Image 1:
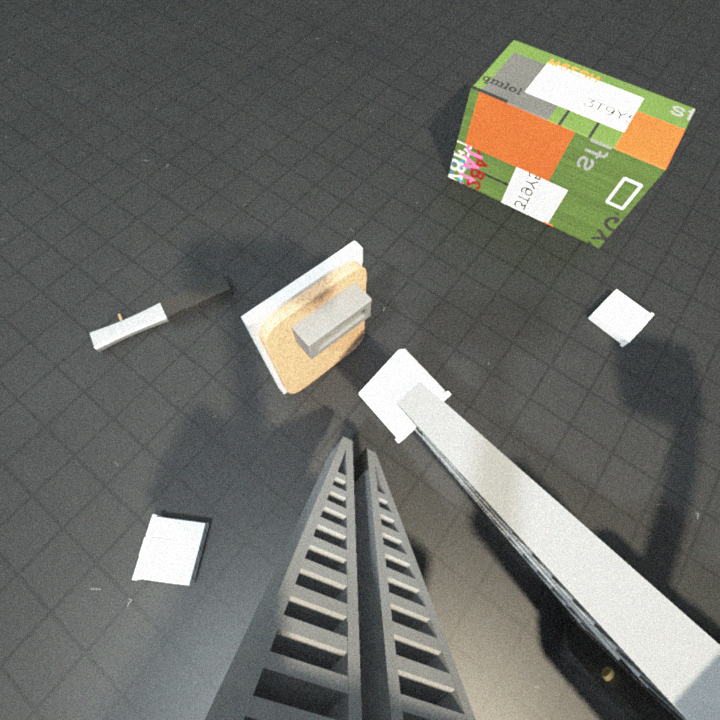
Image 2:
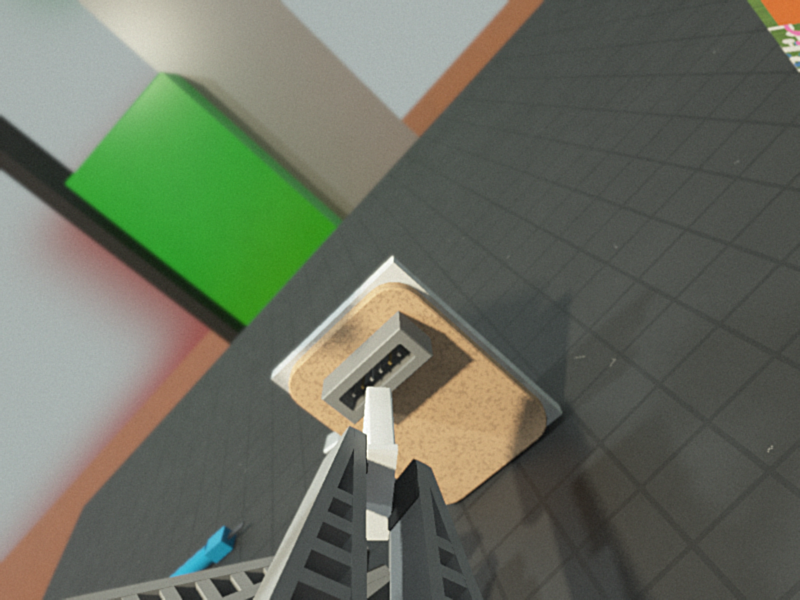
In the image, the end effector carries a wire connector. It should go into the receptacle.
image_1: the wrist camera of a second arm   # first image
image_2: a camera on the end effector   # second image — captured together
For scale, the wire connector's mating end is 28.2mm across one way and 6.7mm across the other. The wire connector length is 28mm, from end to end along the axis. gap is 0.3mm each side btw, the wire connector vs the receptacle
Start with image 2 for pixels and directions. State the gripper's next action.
Twist the wire connector 40° clockwise, as seen from its back end. Then push it straight in.

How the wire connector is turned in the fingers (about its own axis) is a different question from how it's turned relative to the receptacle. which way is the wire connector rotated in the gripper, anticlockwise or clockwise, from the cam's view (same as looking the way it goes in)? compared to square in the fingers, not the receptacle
anticlockwise

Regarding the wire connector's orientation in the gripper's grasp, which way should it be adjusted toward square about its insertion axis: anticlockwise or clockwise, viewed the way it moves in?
Clockwise
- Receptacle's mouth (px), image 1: [341, 330]
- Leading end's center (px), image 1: [381, 371]
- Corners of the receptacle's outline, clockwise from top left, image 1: [316, 344], [365, 308], [365, 316], [317, 351]
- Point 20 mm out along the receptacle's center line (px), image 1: [370, 360]
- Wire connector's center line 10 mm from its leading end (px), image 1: [396, 388]
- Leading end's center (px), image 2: [375, 427]
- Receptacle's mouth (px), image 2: [376, 378]
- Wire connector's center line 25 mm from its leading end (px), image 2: [378, 489]
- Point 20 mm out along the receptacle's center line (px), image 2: [376, 414]
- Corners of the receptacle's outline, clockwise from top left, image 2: [337, 399], [399, 342], [416, 356], [354, 412]
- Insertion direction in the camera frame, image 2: [-0.03, -0.43, 0.90]
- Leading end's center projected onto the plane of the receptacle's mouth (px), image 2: [375, 377]
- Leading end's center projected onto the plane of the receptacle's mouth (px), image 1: [341, 329]
